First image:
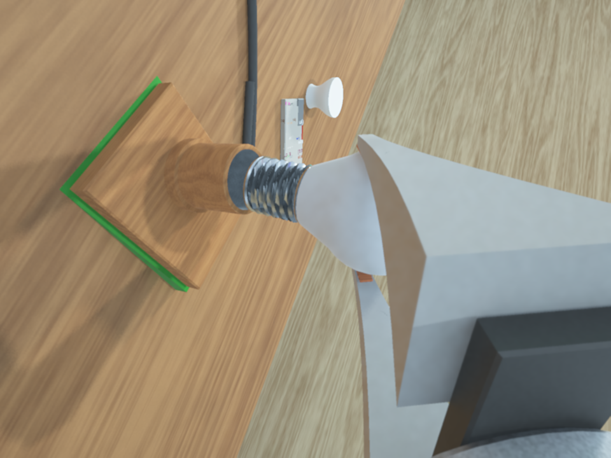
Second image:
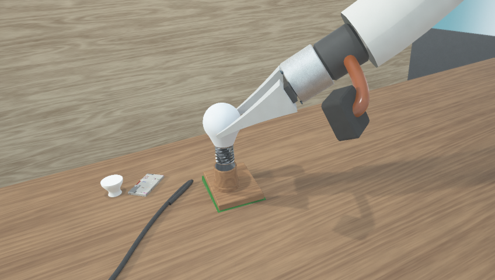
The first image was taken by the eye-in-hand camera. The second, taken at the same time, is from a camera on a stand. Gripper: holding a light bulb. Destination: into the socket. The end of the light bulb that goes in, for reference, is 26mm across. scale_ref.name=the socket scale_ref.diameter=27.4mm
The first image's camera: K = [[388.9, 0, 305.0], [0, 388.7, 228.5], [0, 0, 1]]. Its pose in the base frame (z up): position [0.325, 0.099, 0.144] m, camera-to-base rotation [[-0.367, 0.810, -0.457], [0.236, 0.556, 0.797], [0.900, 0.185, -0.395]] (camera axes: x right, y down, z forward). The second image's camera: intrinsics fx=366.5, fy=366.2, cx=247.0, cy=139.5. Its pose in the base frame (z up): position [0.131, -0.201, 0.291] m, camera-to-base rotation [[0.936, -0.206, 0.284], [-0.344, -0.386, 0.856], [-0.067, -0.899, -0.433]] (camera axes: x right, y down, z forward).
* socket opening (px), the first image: (247, 179)
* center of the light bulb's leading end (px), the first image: (257, 183)
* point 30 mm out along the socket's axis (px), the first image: (305, 184)
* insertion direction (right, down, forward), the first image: [-0.87, -0.13, 0.48]
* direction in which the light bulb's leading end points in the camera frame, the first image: [-0.90, -0.24, 0.38]
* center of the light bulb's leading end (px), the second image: (225, 161)
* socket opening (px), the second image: (225, 165)
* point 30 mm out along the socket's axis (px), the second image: (223, 146)
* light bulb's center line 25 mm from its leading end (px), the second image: (223, 144)
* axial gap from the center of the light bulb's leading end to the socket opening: 0.57 cm
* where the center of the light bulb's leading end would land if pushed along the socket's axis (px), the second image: (225, 164)
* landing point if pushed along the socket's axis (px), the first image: (247, 183)
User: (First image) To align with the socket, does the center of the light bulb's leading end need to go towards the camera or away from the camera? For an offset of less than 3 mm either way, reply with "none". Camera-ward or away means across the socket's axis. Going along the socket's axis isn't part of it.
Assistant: none
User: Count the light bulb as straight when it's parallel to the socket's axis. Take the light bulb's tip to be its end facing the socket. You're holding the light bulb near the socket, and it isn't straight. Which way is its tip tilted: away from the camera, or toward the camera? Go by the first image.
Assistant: toward
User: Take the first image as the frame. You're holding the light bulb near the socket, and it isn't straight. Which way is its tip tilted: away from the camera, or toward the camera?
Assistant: toward
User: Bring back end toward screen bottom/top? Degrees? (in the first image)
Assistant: Toward screen top, 7°
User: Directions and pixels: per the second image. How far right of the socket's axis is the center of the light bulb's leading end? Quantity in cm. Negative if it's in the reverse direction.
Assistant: +0.06
